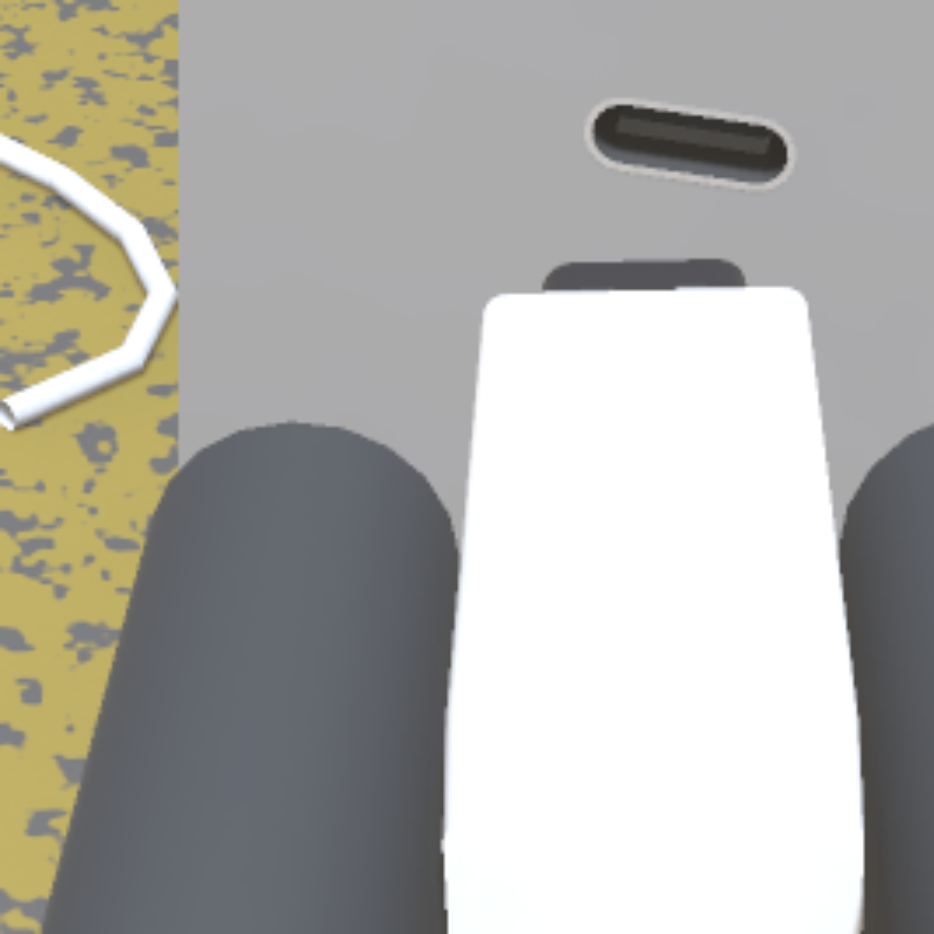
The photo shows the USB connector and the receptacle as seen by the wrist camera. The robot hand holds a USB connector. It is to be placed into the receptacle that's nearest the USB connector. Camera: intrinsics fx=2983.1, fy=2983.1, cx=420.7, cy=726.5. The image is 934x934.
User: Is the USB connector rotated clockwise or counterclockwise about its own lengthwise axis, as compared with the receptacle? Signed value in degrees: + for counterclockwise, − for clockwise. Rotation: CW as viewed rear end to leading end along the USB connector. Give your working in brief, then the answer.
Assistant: Across its leading end, its midline runs from (543, 289) to (744, 284)
Matched to the receptacle, that would run from (543, 278) to (744, 295)
So it's rolled about 7° counterclockwise
So: +7
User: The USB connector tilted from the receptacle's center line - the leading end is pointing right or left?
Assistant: Left
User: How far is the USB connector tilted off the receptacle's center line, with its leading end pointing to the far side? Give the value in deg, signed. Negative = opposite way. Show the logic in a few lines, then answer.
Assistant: If it were straight, the USB connector would be seen about 31° from end-on
It's seen about 24° from end-on
Its rear end leans 31 - 24 = 7° to the near side, so its leading end points to the far side
So: +7
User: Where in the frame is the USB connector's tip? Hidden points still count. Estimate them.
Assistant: (643, 286)
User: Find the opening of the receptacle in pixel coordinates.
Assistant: (689, 144)
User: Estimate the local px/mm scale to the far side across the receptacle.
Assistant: 20.5
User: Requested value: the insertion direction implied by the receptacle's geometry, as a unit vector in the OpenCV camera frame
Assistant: [0.21, -0.61, 0.76]
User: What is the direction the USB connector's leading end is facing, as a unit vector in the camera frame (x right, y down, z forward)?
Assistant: [0.06, -0.54, 0.84]
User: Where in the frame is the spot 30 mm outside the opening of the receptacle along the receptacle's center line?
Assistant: (570, 528)
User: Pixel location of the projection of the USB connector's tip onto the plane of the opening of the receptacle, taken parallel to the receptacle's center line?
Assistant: (687, 146)
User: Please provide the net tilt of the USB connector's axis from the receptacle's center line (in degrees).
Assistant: 11°
